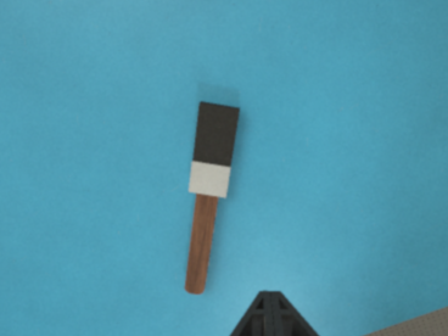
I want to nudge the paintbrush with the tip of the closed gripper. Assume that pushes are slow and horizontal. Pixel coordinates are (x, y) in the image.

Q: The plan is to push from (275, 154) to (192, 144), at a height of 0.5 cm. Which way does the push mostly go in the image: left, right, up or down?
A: left

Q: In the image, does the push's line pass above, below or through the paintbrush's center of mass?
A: Above it

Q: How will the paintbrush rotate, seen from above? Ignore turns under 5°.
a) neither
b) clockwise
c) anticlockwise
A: c
